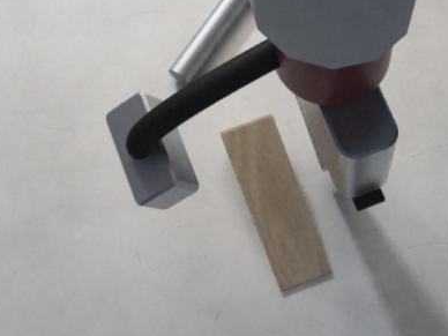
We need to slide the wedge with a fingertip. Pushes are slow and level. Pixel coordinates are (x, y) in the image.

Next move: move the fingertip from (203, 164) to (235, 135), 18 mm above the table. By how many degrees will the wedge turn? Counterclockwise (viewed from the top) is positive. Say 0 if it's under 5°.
-18
